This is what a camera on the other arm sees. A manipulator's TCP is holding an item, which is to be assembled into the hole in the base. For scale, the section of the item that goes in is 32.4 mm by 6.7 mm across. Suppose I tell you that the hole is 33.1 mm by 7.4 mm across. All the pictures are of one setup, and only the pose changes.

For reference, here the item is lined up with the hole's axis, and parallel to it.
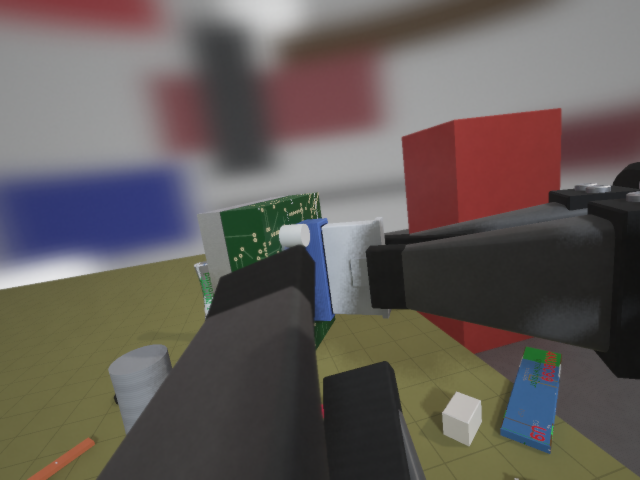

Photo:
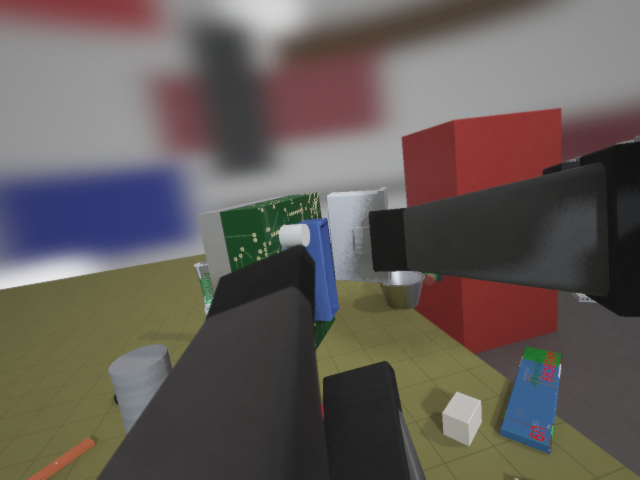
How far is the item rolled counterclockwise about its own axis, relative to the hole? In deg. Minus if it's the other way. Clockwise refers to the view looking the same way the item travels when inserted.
+5.0
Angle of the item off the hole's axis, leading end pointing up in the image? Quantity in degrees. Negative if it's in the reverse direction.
+3.1
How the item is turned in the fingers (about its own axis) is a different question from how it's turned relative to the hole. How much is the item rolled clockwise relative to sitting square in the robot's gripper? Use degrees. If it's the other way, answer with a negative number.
-12.4
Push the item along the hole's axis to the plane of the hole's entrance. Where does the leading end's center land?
(330, 237)
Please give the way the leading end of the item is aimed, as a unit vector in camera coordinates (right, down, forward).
[-0.93, 0.00, 0.35]

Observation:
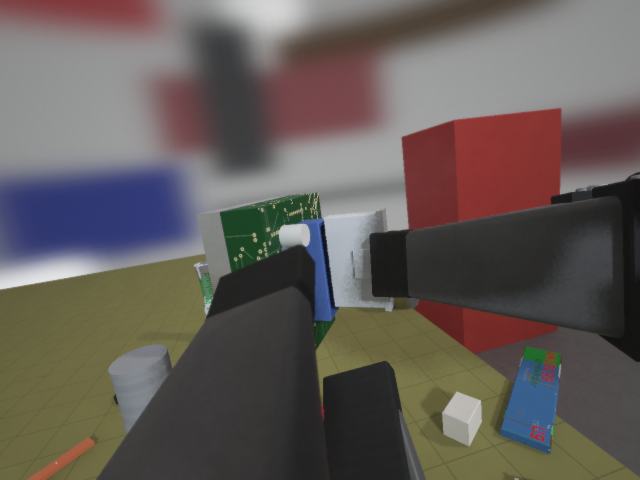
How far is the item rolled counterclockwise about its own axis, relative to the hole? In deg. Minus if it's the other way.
-0.7
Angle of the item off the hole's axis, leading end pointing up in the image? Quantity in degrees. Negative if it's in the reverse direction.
0.0
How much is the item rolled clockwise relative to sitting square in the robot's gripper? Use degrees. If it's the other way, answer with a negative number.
-9.3
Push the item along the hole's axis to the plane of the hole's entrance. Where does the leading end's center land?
(328, 261)
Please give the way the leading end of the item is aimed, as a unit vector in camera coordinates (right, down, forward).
[-0.93, 0.05, 0.36]
